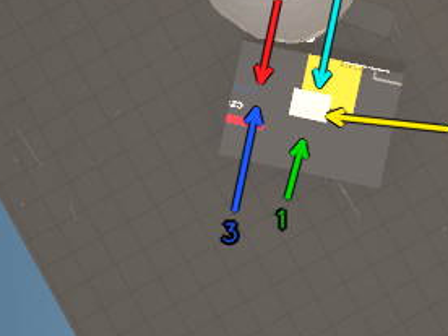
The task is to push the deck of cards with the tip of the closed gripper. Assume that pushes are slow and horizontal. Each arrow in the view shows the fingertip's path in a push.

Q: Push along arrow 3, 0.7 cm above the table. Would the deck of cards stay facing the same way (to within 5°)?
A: No.
